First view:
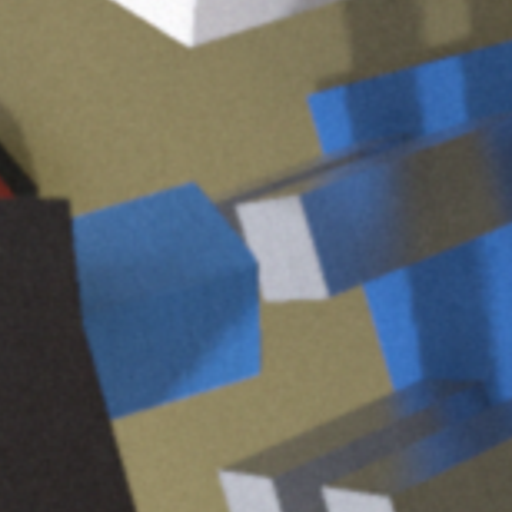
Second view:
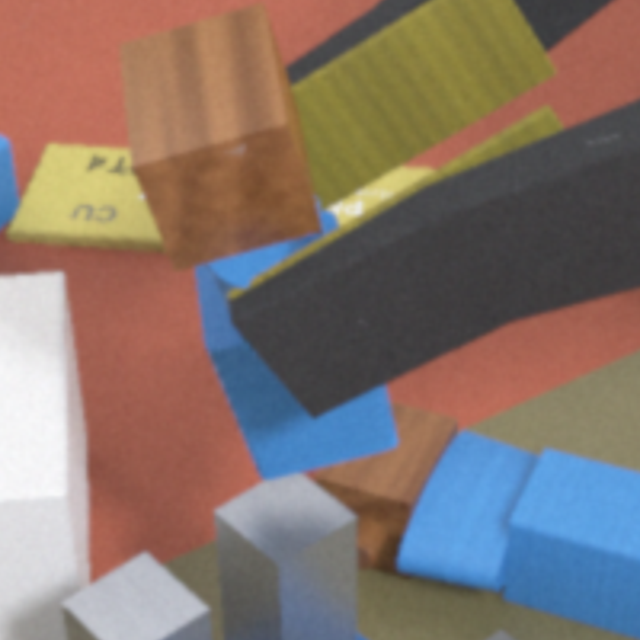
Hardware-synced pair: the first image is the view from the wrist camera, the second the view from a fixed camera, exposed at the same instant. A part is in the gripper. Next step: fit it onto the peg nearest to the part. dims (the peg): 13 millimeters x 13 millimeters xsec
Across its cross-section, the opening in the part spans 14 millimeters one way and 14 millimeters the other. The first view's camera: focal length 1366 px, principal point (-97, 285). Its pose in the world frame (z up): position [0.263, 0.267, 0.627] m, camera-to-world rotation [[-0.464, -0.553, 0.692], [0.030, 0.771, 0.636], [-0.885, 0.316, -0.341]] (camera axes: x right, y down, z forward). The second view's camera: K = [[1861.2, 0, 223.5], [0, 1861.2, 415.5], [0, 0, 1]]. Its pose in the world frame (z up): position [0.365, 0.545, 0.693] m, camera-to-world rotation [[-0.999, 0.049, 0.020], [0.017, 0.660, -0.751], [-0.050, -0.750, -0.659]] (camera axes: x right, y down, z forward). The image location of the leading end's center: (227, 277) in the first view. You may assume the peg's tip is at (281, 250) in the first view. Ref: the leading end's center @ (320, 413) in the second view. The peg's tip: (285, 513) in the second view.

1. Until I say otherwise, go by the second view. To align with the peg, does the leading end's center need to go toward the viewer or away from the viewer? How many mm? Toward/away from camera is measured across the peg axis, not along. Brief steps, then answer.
The second view: leading end at (320, 413), peg at (285, 513)
The first view: leading end at (227, 277), peg at (281, 250)
Let g be the gap along the axis, d the offset away from the second view's camera, and s the offset to the right in the second view
s ≈ 4.8 mm
In the second view it looks 12.4 mm out along the axis: 0.71 g + 0.7 d - 0.01 s = 12.4
In the first view it looks 6.8 mm out along the axis: 0.82 g - 0.43 d - 0.38 s = 6.8
Solving: g = 13.0 mm, d = 4.6 mm
So: 4.6 mm toward
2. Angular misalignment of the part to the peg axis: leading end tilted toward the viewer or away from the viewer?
away
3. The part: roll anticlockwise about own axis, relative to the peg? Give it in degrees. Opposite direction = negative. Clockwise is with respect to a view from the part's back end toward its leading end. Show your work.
Across its leading end, its midline runs from (252, 431) to (388, 395)
Matched to the peg, that would run from (269, 457) to (370, 370)
So it's rolled about 34° clockwise
So: -34
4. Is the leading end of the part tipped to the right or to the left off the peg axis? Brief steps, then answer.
Leading end at (320, 413)
50 mm back along its center line: (212, 117)
If it were straight, that would be at (312, 65)
The difference has a component of 101.5 px to the left
At about 9.36 px/mm, that's 101.5 / 9.36 = 10.8 mm
Its back end leans asin(10.8 / 50) = 12° that way, so its leading end points to the right
So: right
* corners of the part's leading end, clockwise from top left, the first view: (193, 176), (260, 260), (261, 378), (198, 291)
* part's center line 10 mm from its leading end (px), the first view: (147, 301)
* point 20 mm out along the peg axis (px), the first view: (149, 301)
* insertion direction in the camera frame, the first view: [0.89, -0.32, 0.34]
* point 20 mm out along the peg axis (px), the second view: (280, 395)
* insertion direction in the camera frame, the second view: [0.05, 0.75, 0.66]
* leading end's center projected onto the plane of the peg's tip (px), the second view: (322, 488)
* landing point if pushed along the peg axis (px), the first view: (313, 243)
